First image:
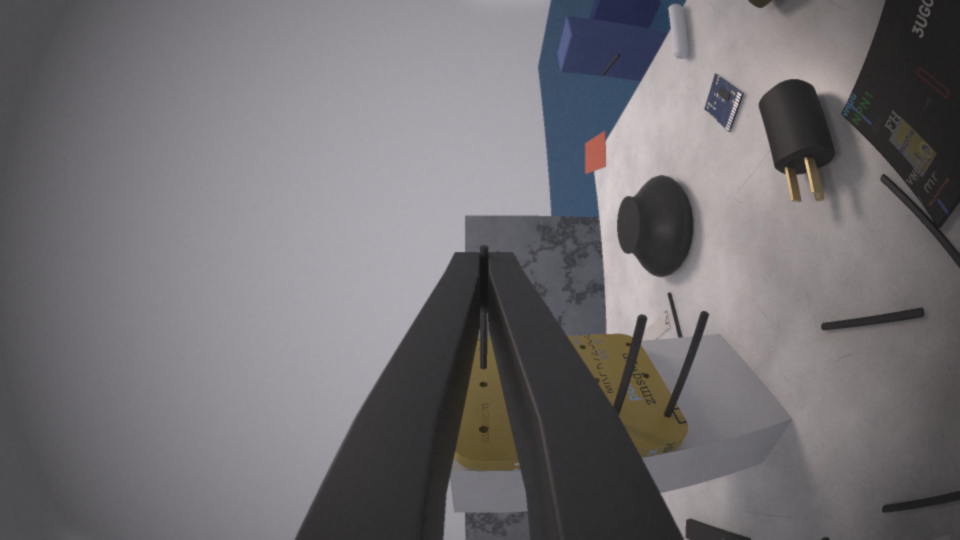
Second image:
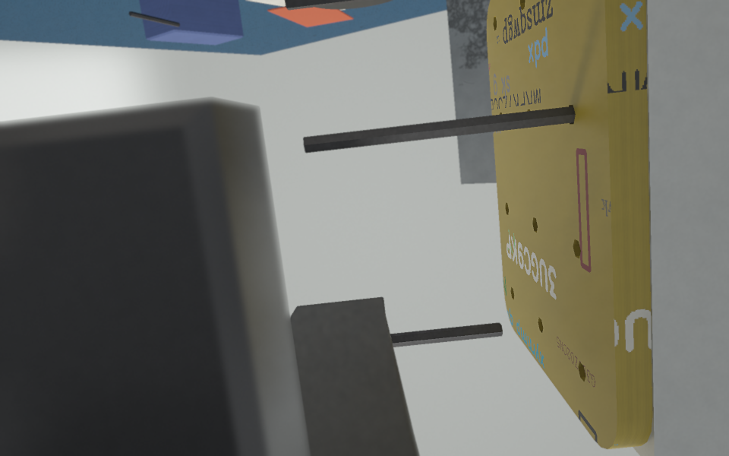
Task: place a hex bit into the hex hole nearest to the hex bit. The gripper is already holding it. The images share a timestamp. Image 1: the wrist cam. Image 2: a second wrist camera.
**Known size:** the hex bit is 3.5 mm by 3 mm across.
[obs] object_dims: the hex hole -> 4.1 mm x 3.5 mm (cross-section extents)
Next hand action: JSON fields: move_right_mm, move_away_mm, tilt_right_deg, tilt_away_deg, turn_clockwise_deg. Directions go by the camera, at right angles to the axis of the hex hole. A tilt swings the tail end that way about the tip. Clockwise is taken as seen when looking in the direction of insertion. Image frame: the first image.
{"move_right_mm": 0.0, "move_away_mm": 0.0, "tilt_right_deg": 0, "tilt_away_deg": 0, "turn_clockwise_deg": 0}
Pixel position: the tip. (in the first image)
(483, 367)
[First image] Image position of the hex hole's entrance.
(483, 384)
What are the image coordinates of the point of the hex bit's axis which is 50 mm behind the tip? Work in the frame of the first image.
(484, 257)
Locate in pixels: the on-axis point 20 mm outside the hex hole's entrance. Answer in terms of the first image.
(483, 348)
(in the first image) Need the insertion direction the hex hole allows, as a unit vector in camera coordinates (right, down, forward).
[0.00, 0.92, 0.39]
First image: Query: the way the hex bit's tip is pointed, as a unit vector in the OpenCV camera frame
[0.00, 0.92, 0.39]
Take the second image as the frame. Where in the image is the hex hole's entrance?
(540, 325)
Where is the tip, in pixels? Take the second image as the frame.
(501, 329)
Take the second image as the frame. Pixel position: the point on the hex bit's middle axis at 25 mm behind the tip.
(402, 339)
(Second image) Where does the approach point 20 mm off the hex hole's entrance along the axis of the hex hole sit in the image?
(461, 333)
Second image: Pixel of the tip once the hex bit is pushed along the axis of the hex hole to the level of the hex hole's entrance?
(540, 325)
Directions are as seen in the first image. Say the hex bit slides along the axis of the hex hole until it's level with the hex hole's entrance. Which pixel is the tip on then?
(483, 384)
